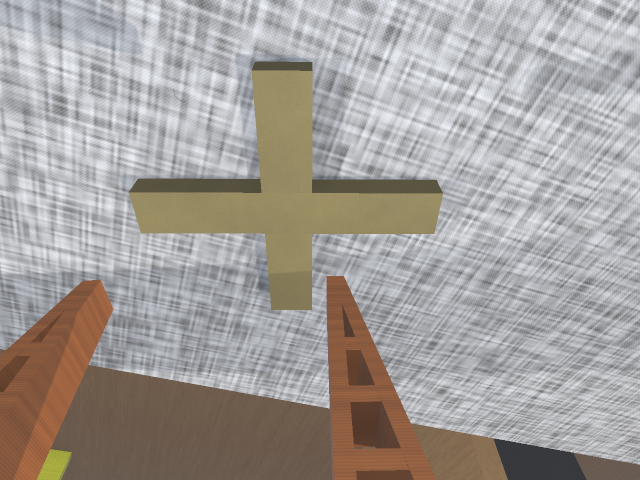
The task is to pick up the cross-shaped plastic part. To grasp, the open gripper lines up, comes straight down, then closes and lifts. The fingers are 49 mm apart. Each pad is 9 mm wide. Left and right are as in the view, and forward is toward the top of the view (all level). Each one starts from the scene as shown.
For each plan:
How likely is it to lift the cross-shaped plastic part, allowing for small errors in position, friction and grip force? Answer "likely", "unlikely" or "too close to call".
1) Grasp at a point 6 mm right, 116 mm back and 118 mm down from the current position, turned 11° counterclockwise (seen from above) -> likely
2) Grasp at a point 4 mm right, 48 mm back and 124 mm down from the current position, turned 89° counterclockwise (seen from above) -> unlikely
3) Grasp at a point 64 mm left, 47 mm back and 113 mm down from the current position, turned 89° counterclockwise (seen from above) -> likely
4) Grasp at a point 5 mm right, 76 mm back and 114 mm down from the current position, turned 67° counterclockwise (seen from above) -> unlikely
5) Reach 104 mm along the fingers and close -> unlikely
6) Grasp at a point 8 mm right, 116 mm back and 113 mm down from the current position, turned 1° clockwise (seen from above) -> likely
